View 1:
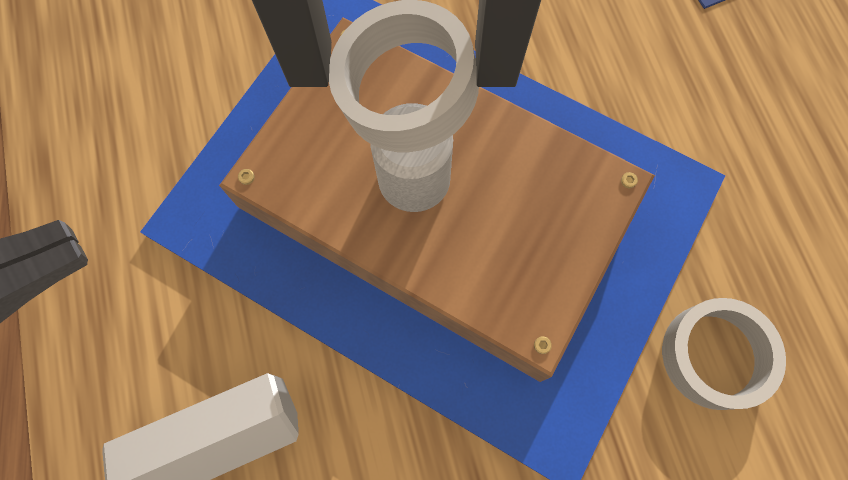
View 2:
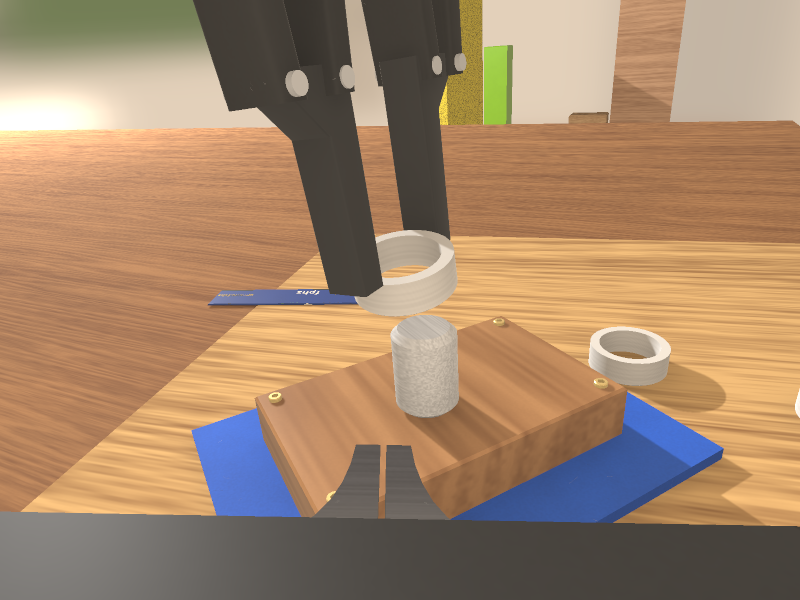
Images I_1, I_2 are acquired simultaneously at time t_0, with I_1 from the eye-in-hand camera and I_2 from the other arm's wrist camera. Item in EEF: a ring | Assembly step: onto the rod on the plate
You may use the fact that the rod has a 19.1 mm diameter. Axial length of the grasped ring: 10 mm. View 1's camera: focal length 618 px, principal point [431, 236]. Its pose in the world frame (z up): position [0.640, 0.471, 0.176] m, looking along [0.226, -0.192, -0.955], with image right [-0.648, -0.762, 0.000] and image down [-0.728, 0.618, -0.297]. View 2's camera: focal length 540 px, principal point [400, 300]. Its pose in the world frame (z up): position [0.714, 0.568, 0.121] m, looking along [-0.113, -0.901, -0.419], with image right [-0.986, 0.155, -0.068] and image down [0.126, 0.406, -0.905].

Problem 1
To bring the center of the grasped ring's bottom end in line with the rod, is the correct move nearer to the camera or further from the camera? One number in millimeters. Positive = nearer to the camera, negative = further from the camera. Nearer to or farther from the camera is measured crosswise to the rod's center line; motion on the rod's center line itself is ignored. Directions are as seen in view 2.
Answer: 3
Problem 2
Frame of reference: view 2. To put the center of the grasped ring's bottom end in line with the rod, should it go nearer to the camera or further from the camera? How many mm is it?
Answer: nearer, 3 mm
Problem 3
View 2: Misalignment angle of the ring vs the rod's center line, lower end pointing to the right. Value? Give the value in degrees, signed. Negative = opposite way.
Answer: 5
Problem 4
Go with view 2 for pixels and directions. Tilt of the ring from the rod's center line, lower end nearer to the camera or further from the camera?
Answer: further
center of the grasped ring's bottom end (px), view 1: [410, 89]
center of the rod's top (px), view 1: [411, 136]
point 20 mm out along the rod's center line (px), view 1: [408, 90]
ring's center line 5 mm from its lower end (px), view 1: [405, 76]
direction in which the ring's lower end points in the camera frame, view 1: [0.18, 0.29, 0.94]
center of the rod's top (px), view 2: [423, 326]
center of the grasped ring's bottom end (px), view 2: [405, 286]
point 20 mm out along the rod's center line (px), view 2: [419, 261]
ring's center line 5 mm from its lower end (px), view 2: [402, 270]
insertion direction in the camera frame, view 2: [0.07, 0.91, 0.42]
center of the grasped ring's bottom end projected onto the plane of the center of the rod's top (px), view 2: [408, 323]
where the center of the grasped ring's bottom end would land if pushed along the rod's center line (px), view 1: [411, 116]
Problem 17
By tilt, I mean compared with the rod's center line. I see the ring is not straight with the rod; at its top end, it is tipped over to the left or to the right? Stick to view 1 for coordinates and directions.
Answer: It is tipped to the left.
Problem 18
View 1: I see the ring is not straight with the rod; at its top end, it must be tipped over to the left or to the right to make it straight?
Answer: It must be tipped to the right.
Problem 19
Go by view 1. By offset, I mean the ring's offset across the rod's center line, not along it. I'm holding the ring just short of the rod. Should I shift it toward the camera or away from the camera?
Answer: I should shift it toward the camera.
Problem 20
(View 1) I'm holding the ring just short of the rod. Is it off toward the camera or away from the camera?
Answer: It's off away from the camera.
